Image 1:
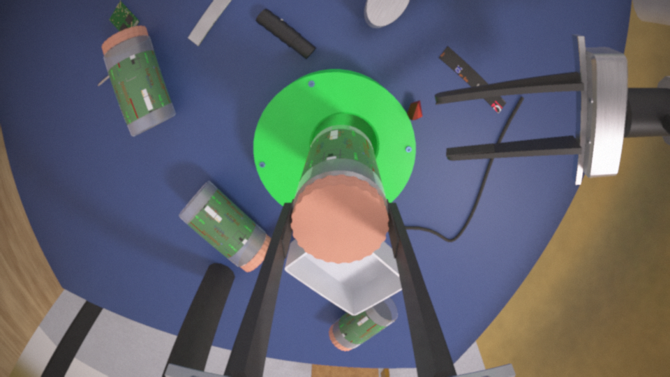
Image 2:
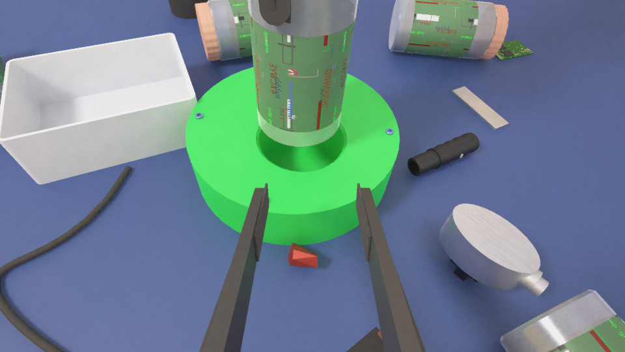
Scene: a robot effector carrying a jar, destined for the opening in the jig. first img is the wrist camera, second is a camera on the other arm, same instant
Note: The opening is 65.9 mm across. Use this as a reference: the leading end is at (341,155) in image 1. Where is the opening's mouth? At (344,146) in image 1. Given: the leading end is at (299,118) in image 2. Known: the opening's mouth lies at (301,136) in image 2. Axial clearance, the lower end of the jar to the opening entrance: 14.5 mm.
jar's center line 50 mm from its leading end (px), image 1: (340,178)
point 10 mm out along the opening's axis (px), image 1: (344,149)
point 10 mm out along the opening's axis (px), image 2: (302,127)
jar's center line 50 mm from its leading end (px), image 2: (301,59)
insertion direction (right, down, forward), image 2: [-0.05, 0.62, 0.79]
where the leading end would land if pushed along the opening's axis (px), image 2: (298,132)
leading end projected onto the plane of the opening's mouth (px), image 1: (341,149)
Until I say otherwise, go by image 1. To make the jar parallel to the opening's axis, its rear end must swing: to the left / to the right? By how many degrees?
right, 0.6 degrees
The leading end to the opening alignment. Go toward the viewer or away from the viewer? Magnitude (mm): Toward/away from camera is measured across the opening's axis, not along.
toward, 3 mm
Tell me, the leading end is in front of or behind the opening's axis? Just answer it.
behind
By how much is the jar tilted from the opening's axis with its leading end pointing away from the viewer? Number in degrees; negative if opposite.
0.2
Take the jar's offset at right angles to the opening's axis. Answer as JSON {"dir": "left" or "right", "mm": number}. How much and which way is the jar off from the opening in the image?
{"dir": "left", "mm": 3}
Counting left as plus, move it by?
-3 mm
